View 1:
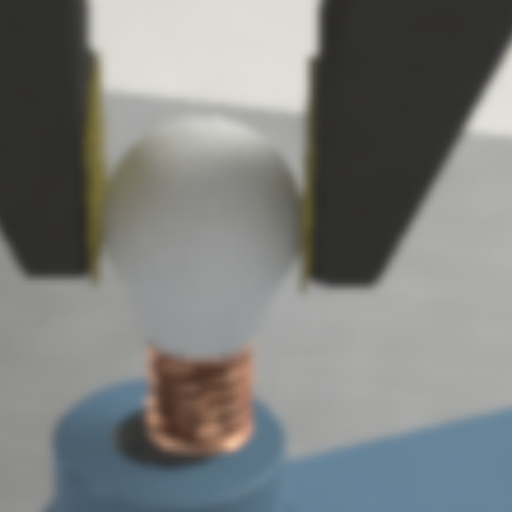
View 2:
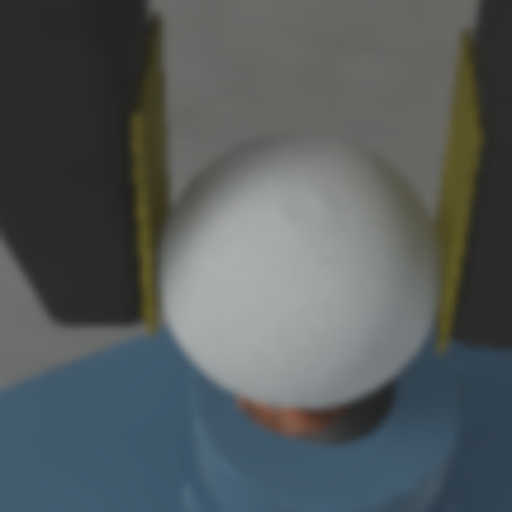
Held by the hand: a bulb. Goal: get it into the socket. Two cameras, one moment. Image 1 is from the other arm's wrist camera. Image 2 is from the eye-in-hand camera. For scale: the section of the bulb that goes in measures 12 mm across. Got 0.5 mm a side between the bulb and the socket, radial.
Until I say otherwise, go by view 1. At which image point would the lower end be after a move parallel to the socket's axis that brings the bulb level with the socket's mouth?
(199, 436)
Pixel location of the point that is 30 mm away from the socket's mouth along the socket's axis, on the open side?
(170, 198)
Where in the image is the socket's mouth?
(169, 436)
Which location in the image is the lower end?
(199, 431)
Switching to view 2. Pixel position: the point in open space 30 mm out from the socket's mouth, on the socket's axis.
(346, 219)
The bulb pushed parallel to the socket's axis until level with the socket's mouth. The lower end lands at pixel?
(294, 383)
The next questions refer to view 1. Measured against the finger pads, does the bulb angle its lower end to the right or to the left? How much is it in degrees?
0 deg
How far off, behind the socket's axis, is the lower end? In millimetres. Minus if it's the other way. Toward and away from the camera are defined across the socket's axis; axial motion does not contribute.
0.0
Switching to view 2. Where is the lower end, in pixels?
(294, 380)
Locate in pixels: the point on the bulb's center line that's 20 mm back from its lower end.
(298, 298)
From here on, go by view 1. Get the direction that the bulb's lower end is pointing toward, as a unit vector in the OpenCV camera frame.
[-0.01, 0.94, 0.35]
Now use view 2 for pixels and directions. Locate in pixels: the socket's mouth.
(329, 384)
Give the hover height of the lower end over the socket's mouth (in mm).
0.7
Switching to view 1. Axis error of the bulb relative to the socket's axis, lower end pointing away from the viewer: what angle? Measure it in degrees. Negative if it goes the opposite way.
-6
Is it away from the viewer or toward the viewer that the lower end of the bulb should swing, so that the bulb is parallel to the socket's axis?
Away
